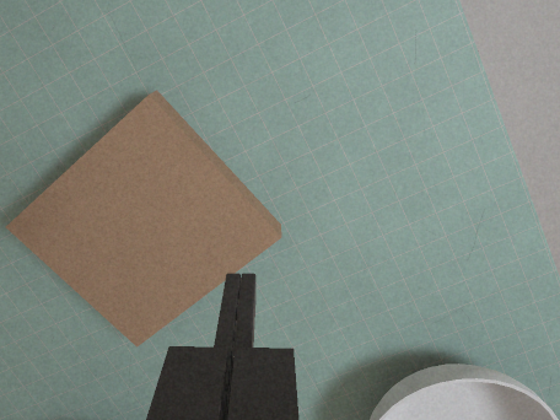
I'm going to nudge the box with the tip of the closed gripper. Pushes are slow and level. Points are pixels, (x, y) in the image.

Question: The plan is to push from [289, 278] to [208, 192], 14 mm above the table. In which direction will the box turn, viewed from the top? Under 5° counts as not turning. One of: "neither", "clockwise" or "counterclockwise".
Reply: counterclockwise
